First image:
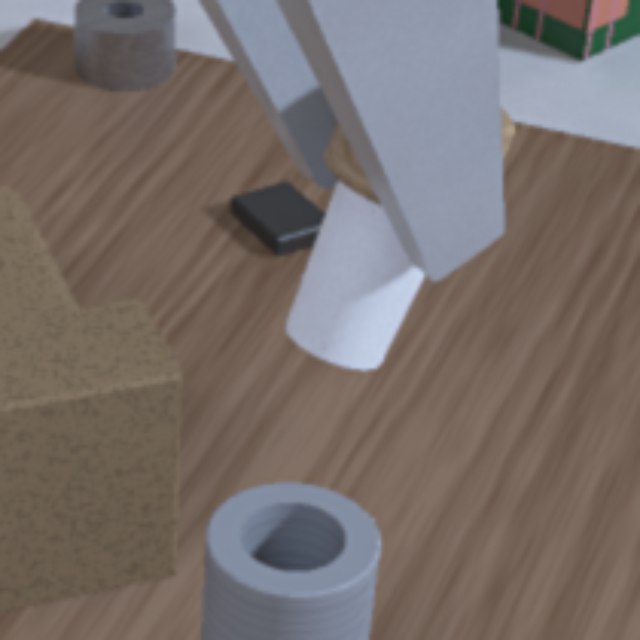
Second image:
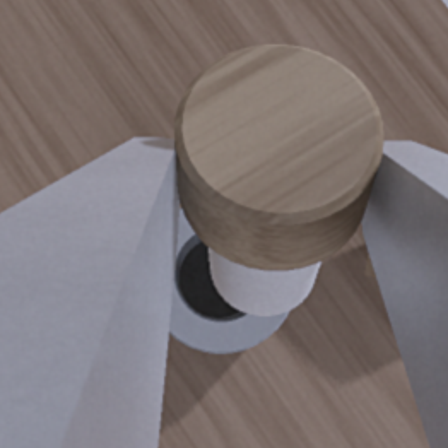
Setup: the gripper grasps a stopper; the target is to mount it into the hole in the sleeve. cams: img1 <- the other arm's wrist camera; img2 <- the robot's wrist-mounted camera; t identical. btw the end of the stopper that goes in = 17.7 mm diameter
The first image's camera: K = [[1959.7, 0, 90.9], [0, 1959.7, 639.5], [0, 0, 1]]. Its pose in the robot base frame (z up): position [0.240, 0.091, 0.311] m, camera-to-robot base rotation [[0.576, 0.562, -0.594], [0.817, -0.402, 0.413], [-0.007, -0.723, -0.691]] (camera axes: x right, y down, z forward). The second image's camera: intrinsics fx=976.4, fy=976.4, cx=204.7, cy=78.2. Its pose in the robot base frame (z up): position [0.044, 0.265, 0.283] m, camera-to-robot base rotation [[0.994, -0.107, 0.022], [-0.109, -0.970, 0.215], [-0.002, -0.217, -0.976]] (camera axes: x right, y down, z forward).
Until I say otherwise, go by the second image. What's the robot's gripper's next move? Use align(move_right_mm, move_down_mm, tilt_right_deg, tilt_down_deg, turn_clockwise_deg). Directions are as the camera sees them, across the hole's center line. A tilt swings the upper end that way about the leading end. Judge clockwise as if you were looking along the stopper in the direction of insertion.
align(-5.9, 0.4, 0, 21, 0)
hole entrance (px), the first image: x=293, y=536
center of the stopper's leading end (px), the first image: x=333, y=343
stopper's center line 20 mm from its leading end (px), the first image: x=382, y=228
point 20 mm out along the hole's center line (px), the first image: x=300, y=446
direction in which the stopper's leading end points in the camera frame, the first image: [-0.31, 0.80, 0.52]
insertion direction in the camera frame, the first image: [0.01, 0.72, 0.69]
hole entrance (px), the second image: x=220, y=273
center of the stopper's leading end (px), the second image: x=263, y=265
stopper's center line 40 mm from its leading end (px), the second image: x=278, y=132
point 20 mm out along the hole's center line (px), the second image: x=222, y=271
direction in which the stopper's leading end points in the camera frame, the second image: [0.00, 0.55, 0.83]
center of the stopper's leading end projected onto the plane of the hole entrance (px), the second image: x=250, y=271
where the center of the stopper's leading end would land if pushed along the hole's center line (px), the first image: x=313, y=555
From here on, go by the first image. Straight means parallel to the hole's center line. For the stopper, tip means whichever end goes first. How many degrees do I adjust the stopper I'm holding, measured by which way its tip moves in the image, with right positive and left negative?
16.7°
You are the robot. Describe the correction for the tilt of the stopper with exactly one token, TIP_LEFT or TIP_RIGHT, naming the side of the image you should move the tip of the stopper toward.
TIP_RIGHT
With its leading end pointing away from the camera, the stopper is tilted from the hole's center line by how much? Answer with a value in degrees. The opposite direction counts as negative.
-13.2
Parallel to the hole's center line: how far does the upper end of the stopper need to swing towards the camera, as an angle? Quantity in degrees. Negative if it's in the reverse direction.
13.2
